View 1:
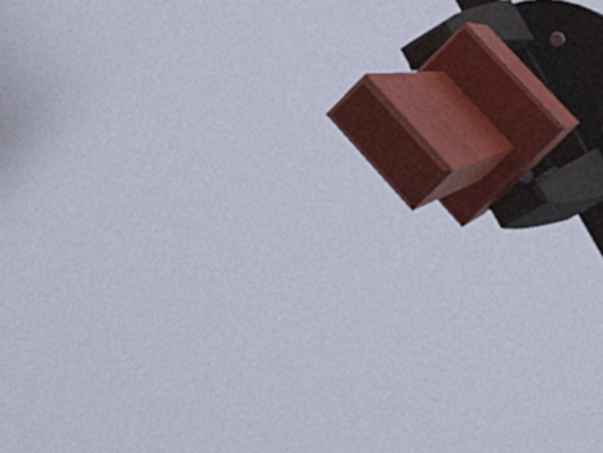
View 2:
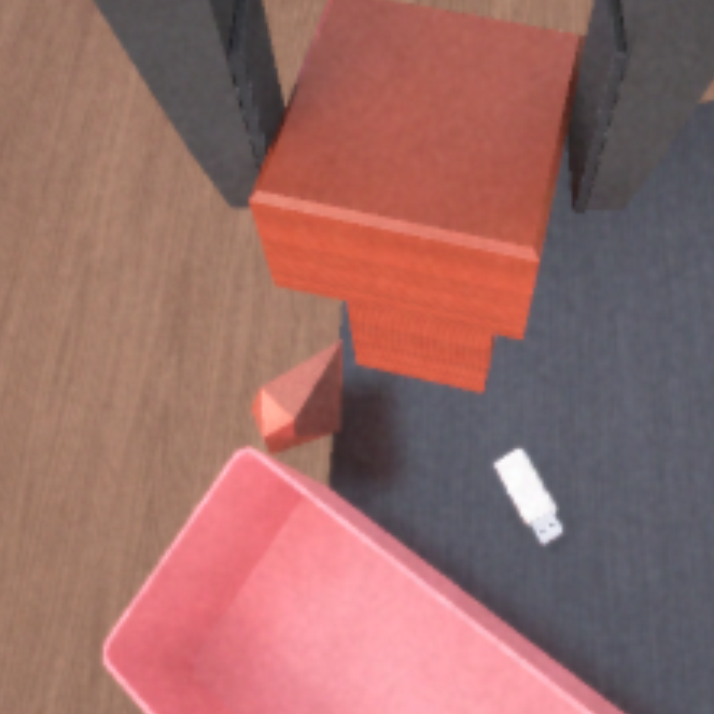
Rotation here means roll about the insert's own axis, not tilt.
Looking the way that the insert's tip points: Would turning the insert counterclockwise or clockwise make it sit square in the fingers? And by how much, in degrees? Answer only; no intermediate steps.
counterclockwise, 13°
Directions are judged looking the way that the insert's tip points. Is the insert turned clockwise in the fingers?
yes
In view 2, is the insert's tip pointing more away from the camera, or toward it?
away
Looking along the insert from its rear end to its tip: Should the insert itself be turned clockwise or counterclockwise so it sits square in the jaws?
counterclockwise
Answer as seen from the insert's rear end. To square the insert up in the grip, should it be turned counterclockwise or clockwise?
counterclockwise
